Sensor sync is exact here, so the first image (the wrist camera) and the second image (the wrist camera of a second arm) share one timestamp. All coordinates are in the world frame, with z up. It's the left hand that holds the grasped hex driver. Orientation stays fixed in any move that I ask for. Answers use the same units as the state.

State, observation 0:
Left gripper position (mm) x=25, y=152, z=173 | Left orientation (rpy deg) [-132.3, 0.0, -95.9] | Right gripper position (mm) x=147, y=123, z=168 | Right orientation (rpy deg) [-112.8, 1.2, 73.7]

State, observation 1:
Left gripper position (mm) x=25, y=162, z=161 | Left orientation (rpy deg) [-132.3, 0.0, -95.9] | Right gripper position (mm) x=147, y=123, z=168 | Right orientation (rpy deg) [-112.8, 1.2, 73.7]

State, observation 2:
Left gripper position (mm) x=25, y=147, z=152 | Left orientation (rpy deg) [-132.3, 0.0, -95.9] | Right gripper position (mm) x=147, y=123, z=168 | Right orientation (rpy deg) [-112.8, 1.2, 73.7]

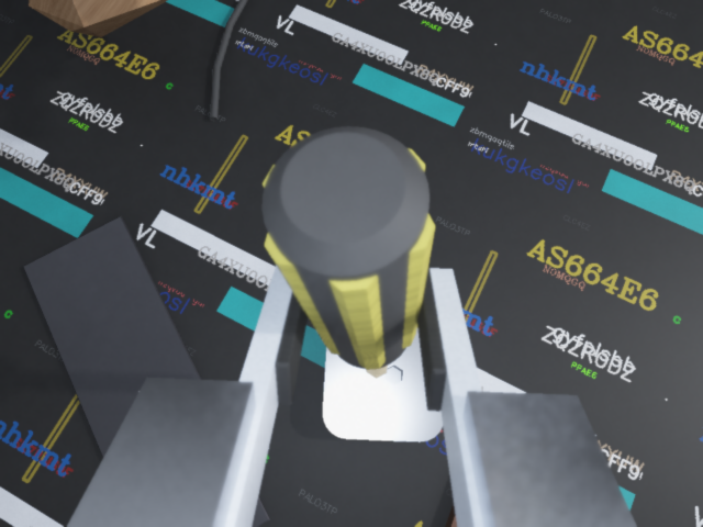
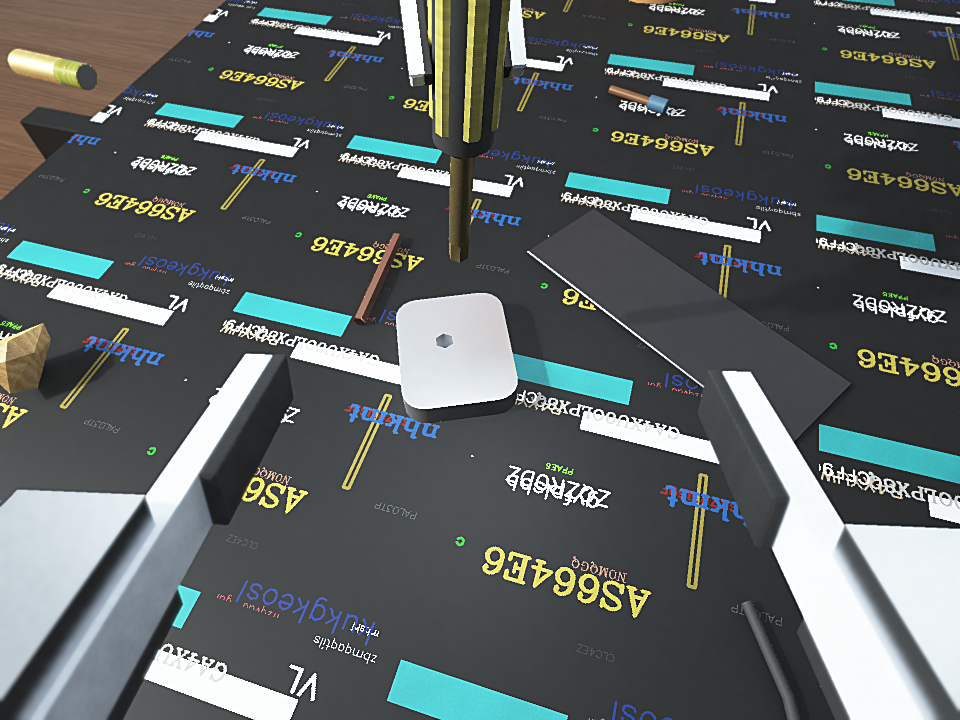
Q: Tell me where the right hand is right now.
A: x=147, y=123, z=168
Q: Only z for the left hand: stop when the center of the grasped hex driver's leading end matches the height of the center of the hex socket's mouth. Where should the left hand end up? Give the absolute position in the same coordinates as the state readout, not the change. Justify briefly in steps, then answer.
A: Now at x=25, y=147, z=152
Move by x=0, y=0, z=-55
x: 25 + 0 = 25
y: 147 + 0 = 147
z: 152 - 55 = 97
Final answer: x=25, y=147, z=97
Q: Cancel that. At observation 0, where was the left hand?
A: x=25, y=152, z=173
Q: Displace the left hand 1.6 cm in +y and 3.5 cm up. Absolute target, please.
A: x=25, y=163, z=187
